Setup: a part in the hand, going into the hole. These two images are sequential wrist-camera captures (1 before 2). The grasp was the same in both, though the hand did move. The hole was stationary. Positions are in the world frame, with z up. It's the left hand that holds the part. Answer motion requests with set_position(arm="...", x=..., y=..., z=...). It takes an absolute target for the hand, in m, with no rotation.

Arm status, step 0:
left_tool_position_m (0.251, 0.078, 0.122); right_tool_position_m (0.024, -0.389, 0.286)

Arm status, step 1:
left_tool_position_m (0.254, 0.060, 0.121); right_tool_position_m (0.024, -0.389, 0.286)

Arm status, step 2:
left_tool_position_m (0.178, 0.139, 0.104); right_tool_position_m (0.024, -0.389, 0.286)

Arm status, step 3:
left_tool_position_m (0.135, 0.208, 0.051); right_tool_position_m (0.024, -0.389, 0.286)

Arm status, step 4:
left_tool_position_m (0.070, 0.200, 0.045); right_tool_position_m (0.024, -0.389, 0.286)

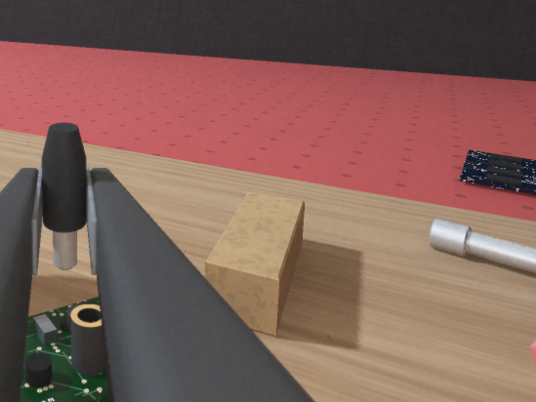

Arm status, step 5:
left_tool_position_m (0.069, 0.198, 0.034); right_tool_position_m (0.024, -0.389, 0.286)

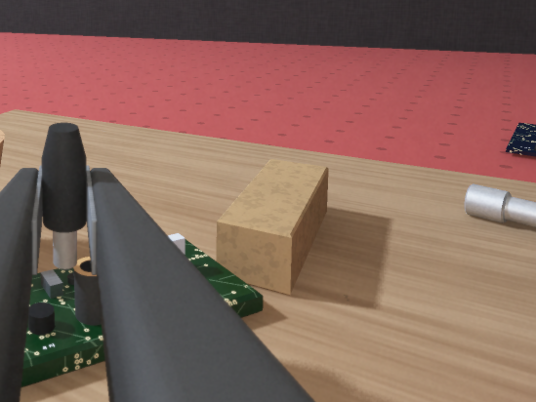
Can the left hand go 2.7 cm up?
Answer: set_position(arm="left", x=0.069, y=0.198, z=0.061)

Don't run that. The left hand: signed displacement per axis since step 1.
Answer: (-0.185, 0.138, -0.087)
